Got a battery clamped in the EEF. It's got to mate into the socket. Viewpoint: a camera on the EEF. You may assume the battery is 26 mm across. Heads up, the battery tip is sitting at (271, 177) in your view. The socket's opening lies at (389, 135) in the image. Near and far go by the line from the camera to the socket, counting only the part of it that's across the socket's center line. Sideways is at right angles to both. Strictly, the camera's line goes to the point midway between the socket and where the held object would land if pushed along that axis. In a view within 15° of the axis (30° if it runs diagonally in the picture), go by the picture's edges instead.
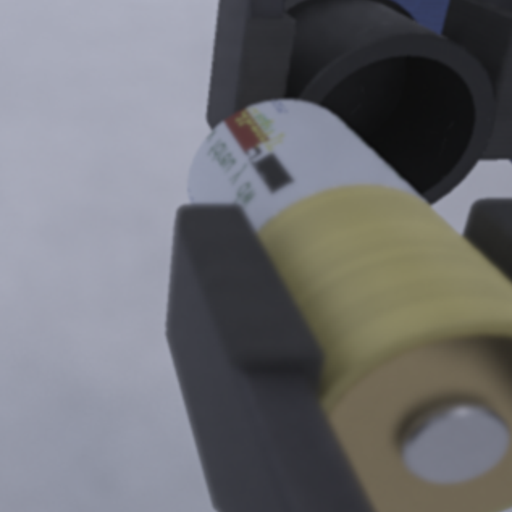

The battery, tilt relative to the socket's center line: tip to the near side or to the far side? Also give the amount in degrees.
0°

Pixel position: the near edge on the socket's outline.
(341, 80)

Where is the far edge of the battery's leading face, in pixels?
(320, 228)

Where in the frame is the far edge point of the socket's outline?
(433, 187)

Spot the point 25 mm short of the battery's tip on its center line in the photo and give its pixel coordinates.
(337, 273)

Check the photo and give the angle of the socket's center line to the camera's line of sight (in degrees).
36

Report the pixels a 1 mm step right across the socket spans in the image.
6.5

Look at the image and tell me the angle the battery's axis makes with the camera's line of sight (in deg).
33

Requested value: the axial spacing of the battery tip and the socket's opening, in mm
10

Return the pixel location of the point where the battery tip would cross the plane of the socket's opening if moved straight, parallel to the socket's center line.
(252, 150)

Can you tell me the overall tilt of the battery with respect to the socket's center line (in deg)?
0
